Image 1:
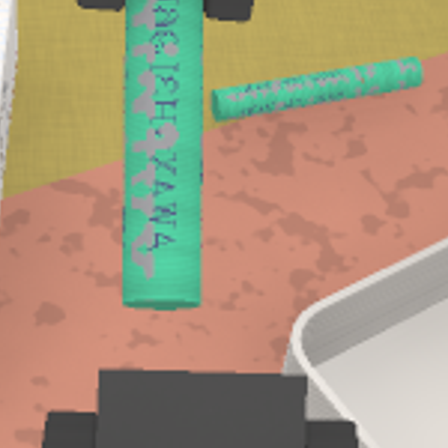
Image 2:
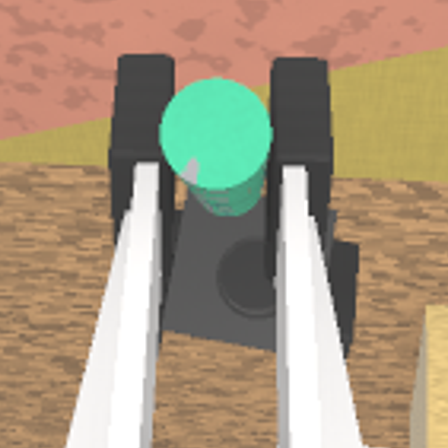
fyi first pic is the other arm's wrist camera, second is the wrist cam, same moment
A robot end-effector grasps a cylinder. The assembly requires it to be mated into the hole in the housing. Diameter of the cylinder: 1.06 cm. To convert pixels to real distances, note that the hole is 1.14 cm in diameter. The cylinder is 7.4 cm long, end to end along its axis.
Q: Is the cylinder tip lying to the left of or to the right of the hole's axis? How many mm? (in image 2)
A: 4.6 mm left
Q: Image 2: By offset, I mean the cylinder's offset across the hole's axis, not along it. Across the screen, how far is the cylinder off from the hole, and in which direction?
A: 4.6 mm to the left
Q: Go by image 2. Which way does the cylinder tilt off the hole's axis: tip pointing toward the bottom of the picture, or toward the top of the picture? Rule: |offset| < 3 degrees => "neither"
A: neither
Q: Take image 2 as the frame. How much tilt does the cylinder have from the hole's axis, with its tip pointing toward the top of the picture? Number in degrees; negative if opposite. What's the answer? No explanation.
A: -1
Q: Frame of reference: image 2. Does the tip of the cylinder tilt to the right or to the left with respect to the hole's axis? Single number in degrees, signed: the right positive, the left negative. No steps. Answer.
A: 1
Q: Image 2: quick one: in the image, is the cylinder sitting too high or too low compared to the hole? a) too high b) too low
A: a
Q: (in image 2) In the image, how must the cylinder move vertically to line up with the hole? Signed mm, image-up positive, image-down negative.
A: -14.5 mm
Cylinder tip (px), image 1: [161, 305]
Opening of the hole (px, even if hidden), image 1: [214, 377]
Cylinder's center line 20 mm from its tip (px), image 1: [163, 156]
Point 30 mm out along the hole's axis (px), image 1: [222, 135]
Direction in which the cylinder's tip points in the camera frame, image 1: [-0.01, 1.00, -0.03]
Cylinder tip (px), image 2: [228, 181]
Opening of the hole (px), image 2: [257, 277]
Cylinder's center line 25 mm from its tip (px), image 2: [225, 169]
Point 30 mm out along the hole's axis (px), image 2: [263, 282]
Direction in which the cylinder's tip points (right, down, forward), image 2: [0.04, 0.15, 0.99]
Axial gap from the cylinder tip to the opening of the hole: 10.4 mm
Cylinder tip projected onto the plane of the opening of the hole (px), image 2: [227, 184]
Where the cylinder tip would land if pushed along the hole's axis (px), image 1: [159, 382]
